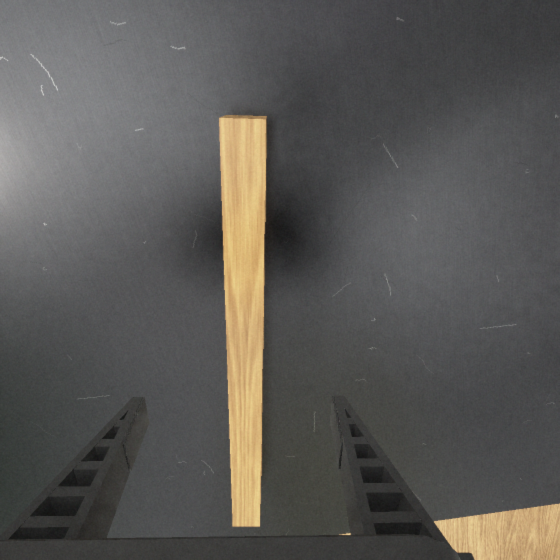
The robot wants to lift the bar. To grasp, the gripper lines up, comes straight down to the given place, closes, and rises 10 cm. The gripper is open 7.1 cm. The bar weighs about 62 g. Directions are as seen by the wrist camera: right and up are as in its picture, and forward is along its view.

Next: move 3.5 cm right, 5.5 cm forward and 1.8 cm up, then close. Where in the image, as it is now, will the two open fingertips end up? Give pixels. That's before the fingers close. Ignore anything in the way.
(248, 340) and (382, 340)

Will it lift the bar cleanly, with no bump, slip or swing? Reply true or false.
false

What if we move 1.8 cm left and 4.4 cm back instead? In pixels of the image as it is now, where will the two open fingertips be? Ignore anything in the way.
(26, 463) and (286, 460)

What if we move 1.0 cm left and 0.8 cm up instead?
(120, 388) and (304, 387)
